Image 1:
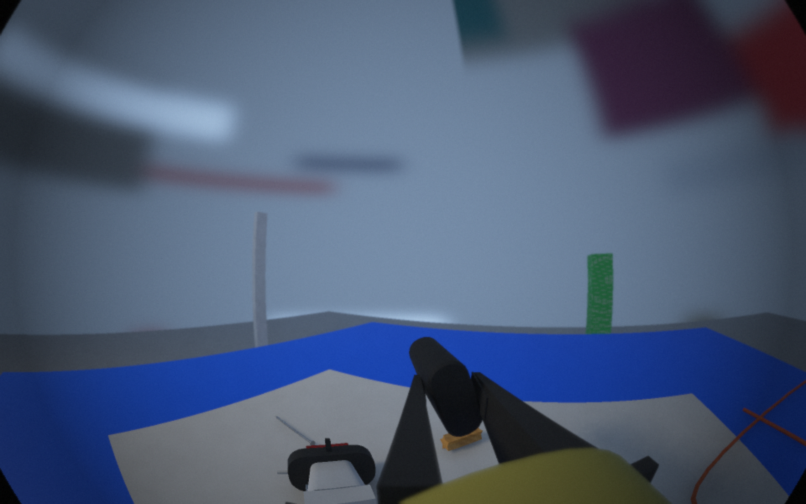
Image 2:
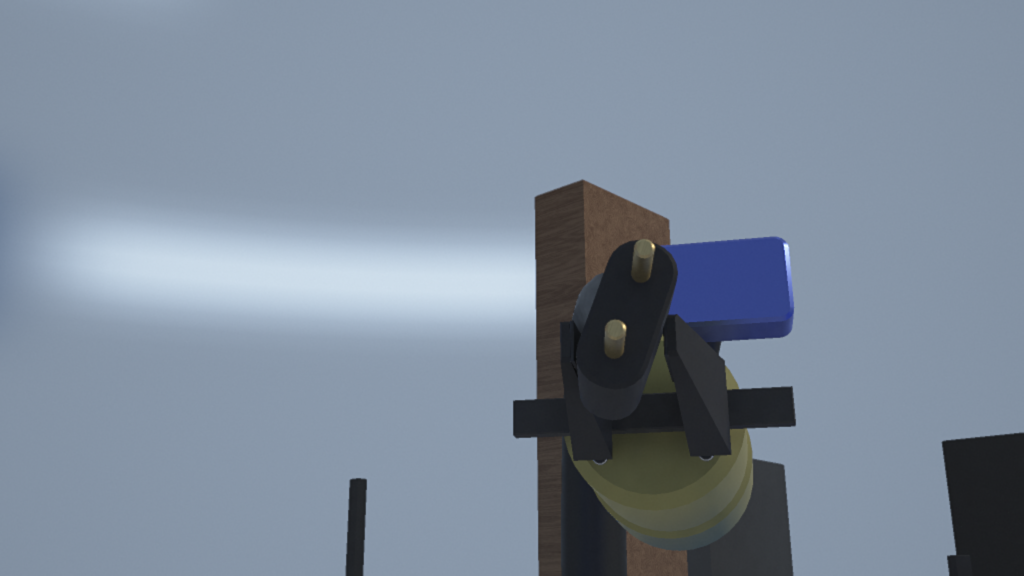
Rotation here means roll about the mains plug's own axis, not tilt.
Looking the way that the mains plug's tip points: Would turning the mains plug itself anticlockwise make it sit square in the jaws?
No
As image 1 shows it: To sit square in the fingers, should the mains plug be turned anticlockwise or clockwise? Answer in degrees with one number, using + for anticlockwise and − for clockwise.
-21
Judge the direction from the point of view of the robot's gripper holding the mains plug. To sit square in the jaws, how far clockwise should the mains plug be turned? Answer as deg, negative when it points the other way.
21
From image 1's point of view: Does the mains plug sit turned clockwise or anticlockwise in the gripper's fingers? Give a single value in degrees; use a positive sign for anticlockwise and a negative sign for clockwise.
21
